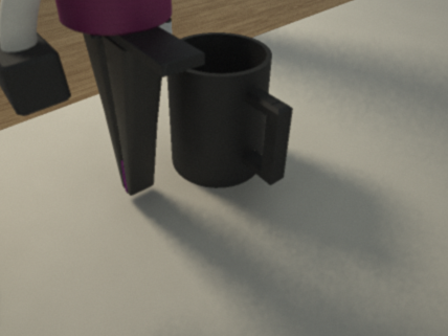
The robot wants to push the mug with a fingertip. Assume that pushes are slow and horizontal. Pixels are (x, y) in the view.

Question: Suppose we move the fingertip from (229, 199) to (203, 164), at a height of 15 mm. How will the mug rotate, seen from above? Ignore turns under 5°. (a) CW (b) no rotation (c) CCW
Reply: a
